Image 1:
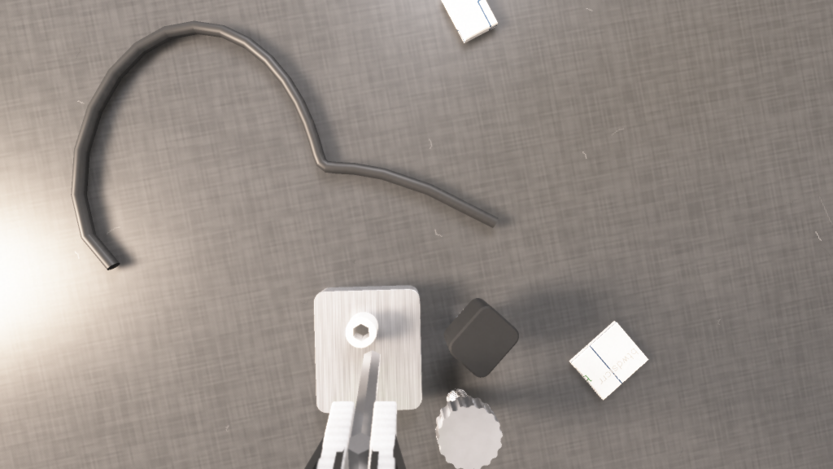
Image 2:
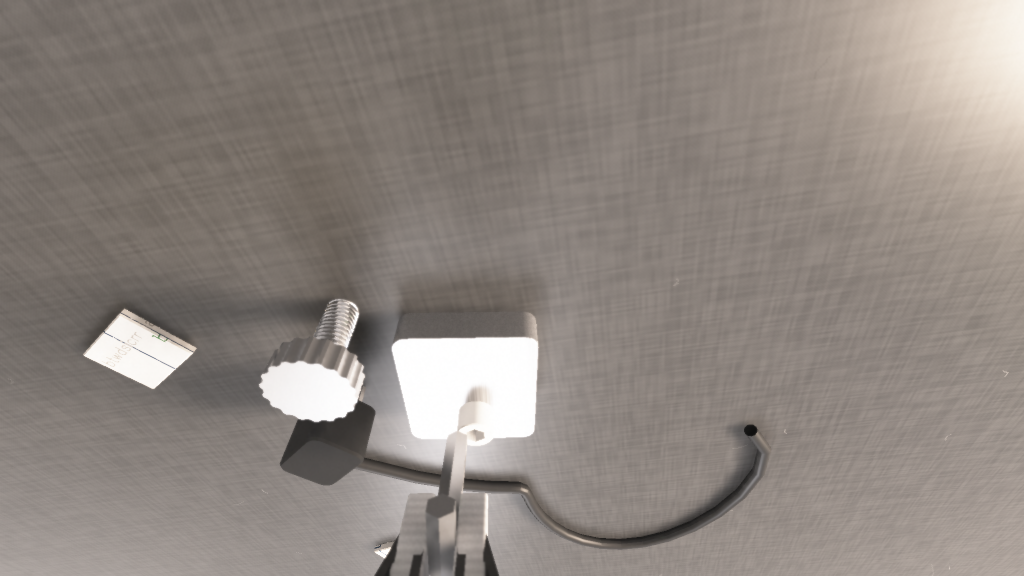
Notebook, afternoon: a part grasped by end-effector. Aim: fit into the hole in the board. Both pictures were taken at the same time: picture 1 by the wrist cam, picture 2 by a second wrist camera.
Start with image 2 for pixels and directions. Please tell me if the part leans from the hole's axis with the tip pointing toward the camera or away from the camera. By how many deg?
19° away

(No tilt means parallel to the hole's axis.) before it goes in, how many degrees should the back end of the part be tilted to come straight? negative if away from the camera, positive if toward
-19°

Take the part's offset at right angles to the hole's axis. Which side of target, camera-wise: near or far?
Near.

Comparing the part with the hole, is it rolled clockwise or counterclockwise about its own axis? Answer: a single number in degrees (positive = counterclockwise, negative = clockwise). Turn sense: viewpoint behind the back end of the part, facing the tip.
-2

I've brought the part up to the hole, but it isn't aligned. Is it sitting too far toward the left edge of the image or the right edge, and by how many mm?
The left edge, 7 mm

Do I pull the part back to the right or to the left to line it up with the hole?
right

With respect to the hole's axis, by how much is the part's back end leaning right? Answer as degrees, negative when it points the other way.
-1

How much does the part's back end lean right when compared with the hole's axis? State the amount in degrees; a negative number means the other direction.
-1
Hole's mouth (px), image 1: [361, 332]
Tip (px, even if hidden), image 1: [372, 357]
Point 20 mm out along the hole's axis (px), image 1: [355, 345]
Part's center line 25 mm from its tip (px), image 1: [366, 398]
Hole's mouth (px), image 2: [475, 435]
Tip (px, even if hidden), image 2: [457, 438]
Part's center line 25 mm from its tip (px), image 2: [451, 489]
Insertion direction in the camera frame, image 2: [-0.02, -0.62, 0.78]
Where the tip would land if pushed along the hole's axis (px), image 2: [459, 421]
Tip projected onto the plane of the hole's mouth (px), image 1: [373, 351]

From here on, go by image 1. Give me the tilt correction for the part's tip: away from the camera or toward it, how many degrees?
Away from the camera, 18°

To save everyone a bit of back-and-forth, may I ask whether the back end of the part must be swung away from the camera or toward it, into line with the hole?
Toward
